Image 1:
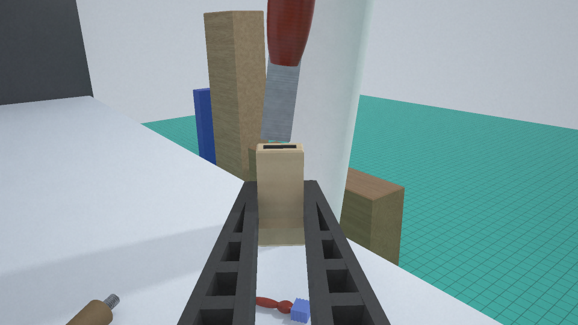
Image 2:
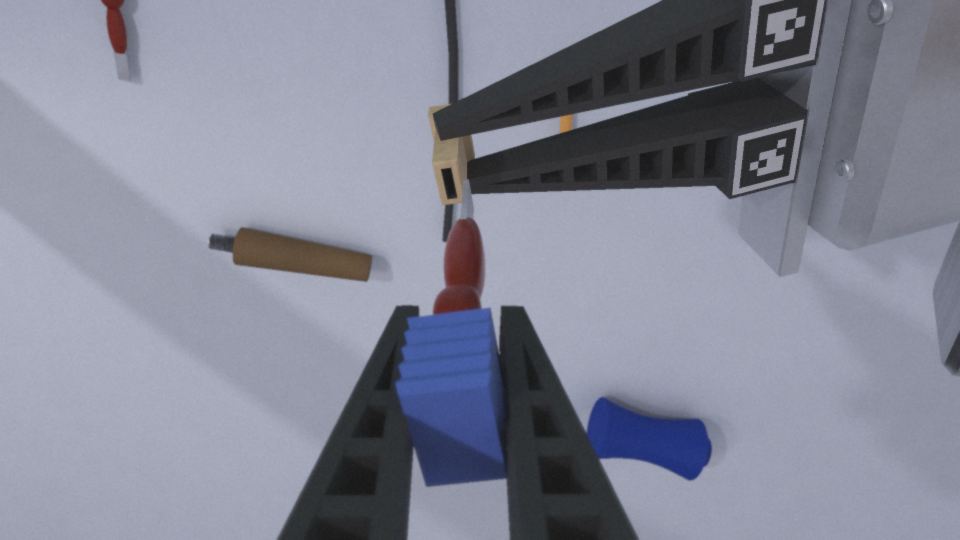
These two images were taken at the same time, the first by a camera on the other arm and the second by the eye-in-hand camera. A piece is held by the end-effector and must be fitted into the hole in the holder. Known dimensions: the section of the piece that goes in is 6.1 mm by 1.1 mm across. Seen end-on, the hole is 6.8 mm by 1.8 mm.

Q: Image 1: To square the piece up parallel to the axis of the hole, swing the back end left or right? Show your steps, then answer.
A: Tip at x=275, y=139
20 mm back along its center line: x=287, y=37
If it were straight, that would be at x=272, y=36
The difference has a component of 14.5 px right
At about 5.52 px/mm, that's 14.5 / 5.52 = 2.6 mm
Its back end leans asin(2.6 / 20) = 7° that way, so its tip points left
Final answer: left

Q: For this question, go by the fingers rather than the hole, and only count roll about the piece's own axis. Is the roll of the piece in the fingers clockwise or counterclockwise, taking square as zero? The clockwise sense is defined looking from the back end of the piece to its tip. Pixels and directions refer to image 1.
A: counterclockwise

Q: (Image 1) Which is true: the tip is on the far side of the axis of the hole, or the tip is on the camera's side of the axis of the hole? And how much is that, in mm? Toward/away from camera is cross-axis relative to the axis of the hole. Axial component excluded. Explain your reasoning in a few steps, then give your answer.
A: Image 1: tip at x=275, y=139, hole at x=279, y=146
Image 2: tip at x=468, y=193, hole at x=449, y=183
Let g be the gap along the axis, d the offset away from image 1's camera, and s the offset to the right in image 1
s ≈ -0.9 mm
In image 1 it looks 1.4 mm out along the axis: 0.93 g + 0.37 d = 1.4
In image 2 it looks 3.9 mm across the axis (right is positive): -0.97 d - 0.24 s = 3.9
Solving: g = 3.0 mm, d = -3.8 mm
Final answer: 3.8 mm to the camera's side

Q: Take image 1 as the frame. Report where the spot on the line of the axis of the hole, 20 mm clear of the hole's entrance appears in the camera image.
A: x=278, y=50

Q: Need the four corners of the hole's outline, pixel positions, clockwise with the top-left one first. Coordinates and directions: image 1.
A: x=264, y=145, x=295, y=144, x=295, y=148, x=263, y=148

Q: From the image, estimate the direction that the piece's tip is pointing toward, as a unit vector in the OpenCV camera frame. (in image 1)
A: [-0.12, 0.91, 0.40]

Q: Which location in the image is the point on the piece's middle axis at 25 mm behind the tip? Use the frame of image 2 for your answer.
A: x=465, y=259

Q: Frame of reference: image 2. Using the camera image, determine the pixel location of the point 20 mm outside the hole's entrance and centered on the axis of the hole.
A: x=445, y=244

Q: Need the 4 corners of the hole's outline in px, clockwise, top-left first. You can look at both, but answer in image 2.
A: x=441, y=169, x=450, y=168, x=456, y=197, x=447, y=198

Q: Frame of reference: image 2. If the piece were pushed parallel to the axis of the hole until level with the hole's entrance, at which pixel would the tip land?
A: x=468, y=185

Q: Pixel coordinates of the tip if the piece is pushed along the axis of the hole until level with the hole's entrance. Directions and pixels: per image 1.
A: x=275, y=153

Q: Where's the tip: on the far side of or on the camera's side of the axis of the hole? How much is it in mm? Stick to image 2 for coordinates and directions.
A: 0.1 mm to the far side
